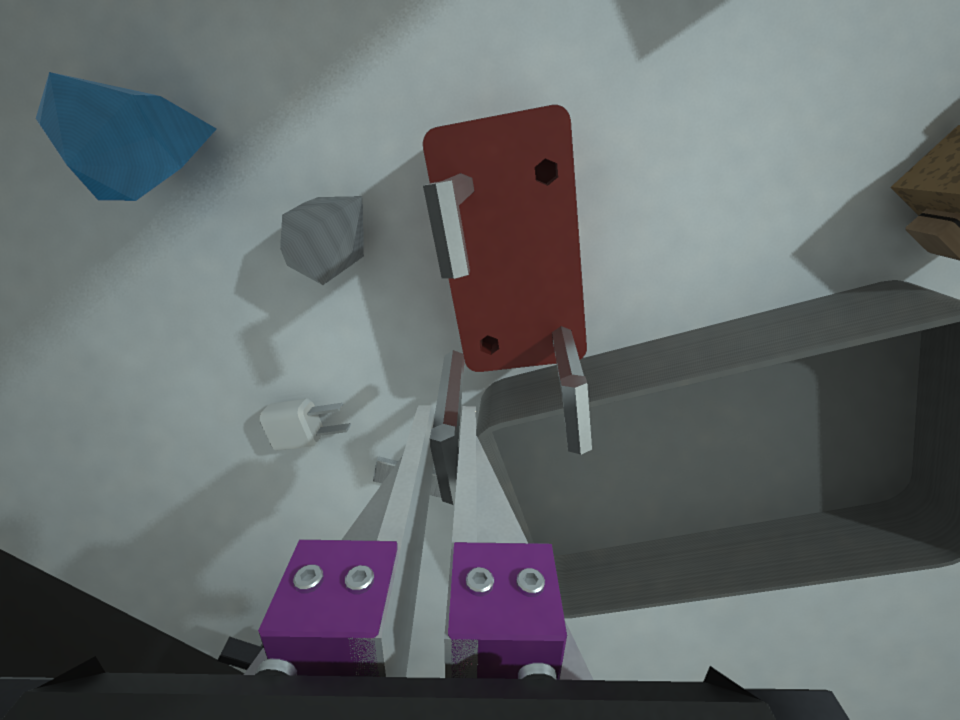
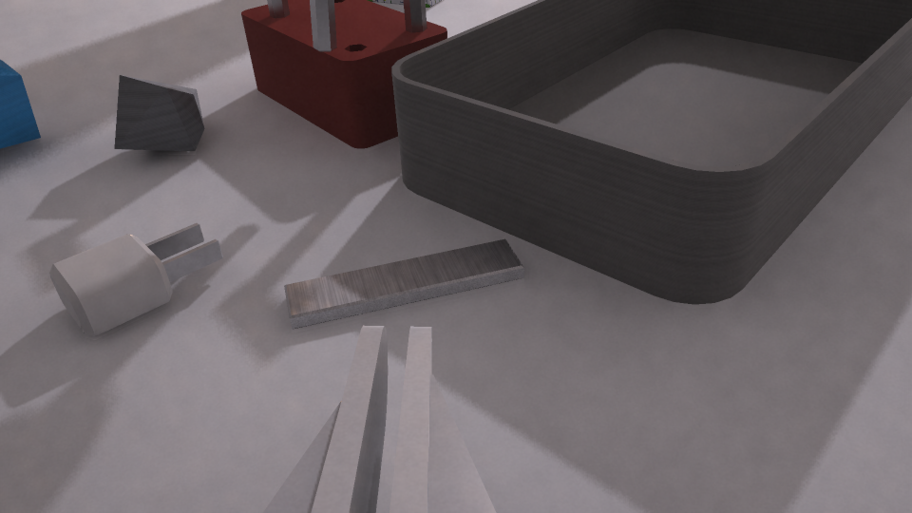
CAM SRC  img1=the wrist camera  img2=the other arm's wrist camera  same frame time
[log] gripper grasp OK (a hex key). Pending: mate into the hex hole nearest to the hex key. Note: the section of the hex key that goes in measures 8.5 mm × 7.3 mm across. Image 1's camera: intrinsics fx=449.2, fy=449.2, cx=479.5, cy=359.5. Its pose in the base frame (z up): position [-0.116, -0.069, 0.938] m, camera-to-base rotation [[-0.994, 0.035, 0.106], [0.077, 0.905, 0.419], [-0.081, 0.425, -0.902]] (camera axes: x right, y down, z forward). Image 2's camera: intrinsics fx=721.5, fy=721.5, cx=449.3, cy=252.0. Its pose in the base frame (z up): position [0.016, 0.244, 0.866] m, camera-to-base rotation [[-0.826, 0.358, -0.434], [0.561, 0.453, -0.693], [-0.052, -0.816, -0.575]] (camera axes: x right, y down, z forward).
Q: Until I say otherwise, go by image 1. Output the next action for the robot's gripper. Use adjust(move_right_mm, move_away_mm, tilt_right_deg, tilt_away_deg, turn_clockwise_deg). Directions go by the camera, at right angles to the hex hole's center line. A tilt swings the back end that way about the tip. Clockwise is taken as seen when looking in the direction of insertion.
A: adjust(12.1, -7.6, -5, 0, -2)
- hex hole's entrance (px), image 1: (489, 345)
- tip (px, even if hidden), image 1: (454, 358)
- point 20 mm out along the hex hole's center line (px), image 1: (485, 367)
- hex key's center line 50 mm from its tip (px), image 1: (445, 433)
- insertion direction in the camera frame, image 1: [0.08, -0.42, 0.90]
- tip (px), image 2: (325, 48)
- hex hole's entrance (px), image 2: (355, 47)
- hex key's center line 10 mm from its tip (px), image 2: (323, 21)
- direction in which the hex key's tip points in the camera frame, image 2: [-0.03, 0.83, 0.56]
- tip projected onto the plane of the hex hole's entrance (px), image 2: (326, 59)
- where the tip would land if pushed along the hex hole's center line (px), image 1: (455, 354)
